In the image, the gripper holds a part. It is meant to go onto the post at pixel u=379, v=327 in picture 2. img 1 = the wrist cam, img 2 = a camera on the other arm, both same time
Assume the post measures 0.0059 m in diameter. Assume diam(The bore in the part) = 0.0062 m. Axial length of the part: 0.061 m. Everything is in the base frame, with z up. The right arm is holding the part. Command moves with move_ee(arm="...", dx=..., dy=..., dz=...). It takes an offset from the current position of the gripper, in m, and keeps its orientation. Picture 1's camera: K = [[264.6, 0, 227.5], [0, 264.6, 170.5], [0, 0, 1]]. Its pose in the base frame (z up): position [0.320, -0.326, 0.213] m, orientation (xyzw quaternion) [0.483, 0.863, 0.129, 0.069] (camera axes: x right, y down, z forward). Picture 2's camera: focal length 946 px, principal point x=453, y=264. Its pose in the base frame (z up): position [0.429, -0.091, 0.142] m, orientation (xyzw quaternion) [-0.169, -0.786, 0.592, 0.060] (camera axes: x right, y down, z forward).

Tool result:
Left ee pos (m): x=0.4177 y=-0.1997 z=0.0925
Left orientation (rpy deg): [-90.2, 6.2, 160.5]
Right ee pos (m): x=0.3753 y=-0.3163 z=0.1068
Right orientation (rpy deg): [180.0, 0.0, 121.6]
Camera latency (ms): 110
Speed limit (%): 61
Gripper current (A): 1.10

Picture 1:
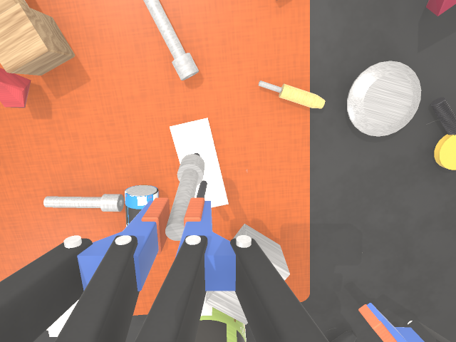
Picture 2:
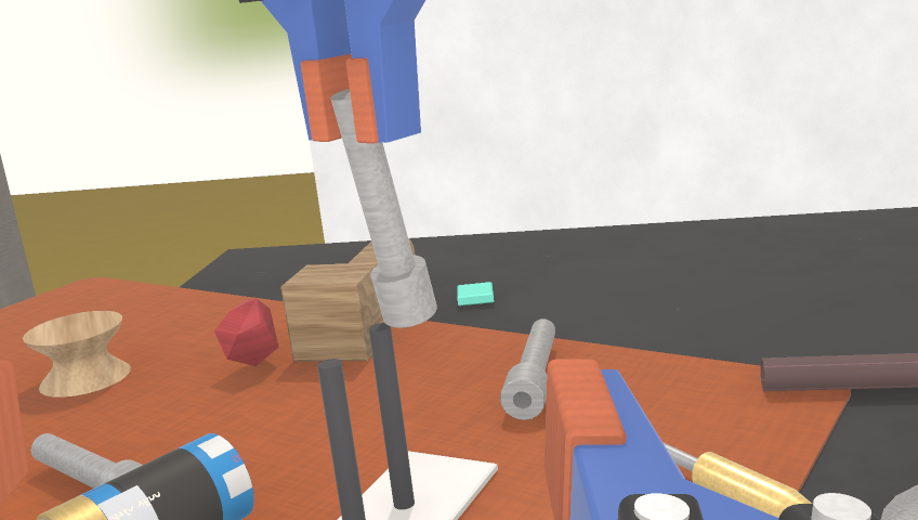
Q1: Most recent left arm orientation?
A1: [-90.2, 6.2, 160.5]
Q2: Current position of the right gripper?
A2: x=0.3753 y=-0.3163 z=0.1068
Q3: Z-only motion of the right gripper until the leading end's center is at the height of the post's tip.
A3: move_ee(arm="right", dx=0.0000, dy=0.0000, dz=-0.0015)
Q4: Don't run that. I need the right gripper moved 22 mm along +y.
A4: move_ee(arm="right", dx=0.0000, dy=0.0220, dz=0.0000)
